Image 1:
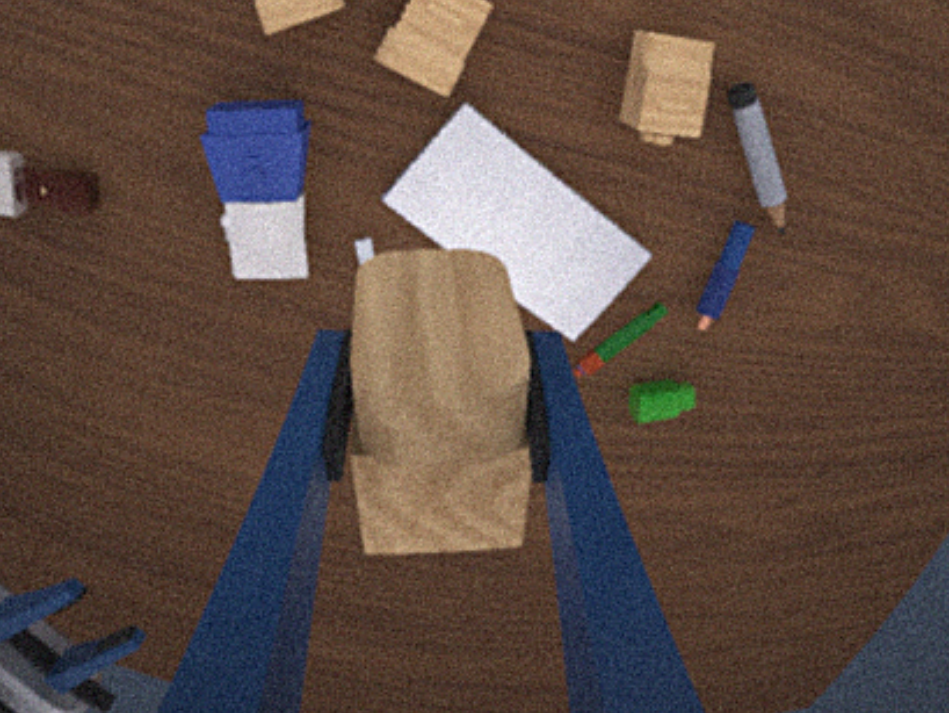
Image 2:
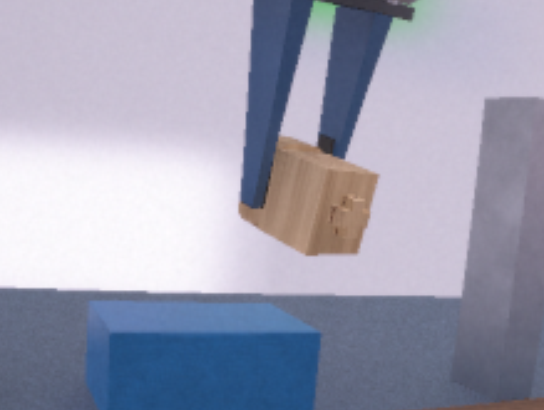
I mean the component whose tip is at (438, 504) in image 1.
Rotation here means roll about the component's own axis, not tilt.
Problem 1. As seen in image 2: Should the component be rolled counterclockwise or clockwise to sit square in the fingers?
counterclockwise
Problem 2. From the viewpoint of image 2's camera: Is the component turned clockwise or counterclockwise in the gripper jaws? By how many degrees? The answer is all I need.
clockwise, 4°
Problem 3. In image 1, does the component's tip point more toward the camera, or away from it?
away
